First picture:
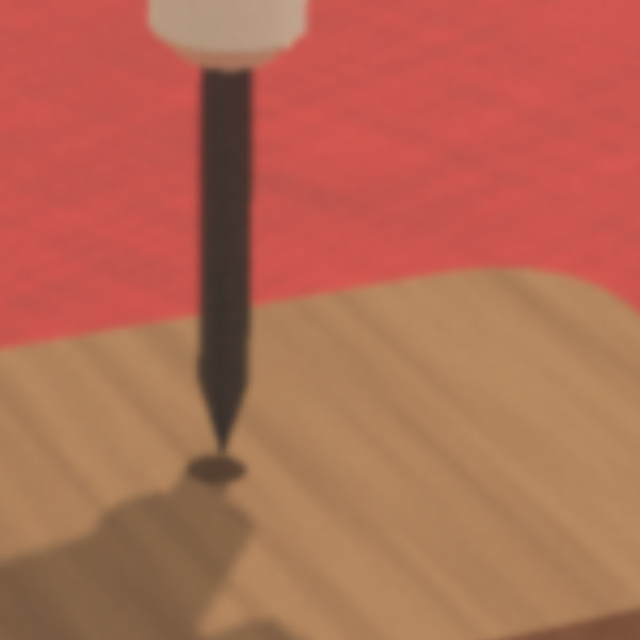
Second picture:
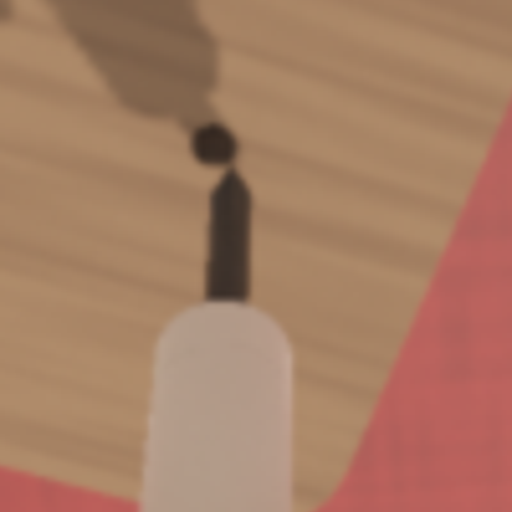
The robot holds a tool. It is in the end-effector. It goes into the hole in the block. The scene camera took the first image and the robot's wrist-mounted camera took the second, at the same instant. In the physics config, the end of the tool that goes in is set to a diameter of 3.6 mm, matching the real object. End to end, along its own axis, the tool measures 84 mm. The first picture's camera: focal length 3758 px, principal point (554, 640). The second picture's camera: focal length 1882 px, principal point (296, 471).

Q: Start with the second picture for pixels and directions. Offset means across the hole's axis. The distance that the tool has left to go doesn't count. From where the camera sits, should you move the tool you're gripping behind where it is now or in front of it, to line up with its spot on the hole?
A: In front
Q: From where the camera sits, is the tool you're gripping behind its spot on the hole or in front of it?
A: Behind
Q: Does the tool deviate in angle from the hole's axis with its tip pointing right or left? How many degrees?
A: 0°
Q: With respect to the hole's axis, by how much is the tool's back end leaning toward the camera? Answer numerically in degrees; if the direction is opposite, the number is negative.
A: 0
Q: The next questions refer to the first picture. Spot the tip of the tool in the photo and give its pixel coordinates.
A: (222, 450)
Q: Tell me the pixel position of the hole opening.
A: (216, 469)
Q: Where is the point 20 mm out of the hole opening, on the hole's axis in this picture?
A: (220, 202)
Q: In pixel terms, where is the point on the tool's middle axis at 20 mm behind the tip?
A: (225, 183)
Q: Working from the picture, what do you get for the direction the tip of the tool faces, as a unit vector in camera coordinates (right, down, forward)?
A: [-0.05, 0.87, 0.50]
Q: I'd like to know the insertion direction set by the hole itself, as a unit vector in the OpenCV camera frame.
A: [-0.06, 0.86, 0.50]
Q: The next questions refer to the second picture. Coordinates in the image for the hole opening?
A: (213, 145)
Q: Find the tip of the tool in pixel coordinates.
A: (232, 168)
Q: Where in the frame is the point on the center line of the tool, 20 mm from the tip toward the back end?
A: (227, 283)
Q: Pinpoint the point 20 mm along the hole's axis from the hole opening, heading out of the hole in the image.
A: (204, 259)
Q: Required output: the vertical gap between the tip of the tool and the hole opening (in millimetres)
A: 0 mm
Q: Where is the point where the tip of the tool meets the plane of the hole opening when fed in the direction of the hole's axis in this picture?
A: (232, 167)
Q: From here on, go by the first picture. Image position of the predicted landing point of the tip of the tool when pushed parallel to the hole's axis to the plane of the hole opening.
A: (222, 452)
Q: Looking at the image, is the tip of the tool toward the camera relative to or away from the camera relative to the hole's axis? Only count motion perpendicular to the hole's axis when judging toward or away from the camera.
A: Away
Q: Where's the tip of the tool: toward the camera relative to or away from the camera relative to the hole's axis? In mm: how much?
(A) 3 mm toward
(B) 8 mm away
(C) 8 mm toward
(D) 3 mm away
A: D
